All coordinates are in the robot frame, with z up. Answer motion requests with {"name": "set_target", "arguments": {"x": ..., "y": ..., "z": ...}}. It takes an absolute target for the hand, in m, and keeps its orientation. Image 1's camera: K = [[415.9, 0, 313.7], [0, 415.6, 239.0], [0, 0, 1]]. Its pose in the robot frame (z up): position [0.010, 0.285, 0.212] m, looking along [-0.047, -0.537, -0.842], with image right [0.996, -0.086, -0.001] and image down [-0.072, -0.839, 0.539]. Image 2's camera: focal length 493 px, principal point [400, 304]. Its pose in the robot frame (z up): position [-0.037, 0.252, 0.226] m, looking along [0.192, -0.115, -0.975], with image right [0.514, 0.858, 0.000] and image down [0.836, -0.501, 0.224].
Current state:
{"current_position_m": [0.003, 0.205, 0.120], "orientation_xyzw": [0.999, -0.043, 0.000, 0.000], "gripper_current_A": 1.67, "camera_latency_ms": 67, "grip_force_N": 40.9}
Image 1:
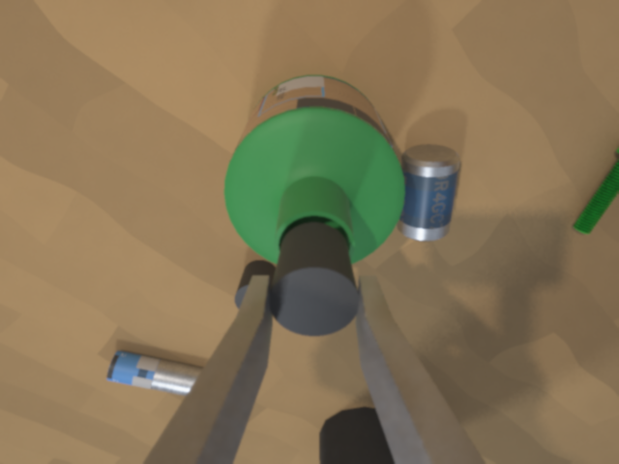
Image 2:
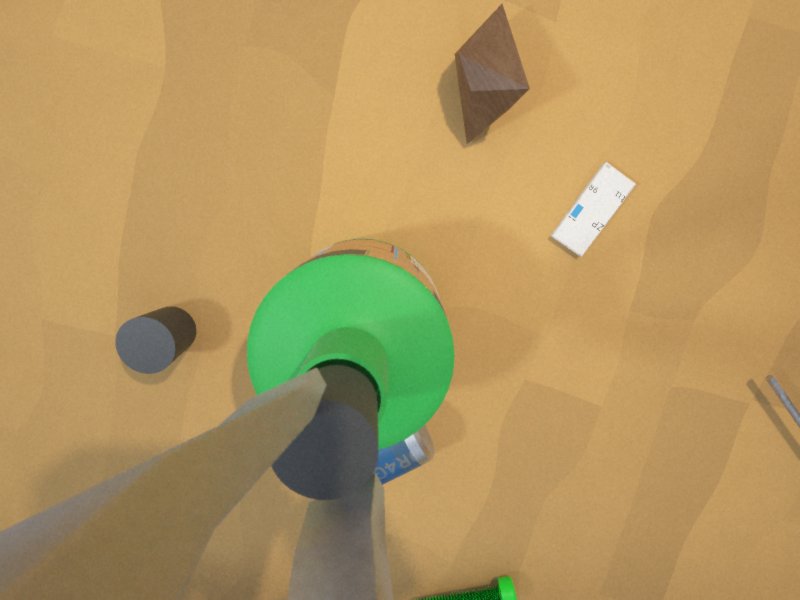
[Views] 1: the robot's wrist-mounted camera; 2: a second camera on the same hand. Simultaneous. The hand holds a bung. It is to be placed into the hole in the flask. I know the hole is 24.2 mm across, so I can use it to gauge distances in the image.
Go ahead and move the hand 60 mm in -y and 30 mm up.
{"name": "set_target", "arguments": {"x": 0.003, "y": 0.145, "z": 0.150}}
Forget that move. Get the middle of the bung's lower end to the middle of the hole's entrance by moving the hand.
{"name": "set_target", "arguments": {"x": 0.003, "y": 0.205, "z": 0.117}}
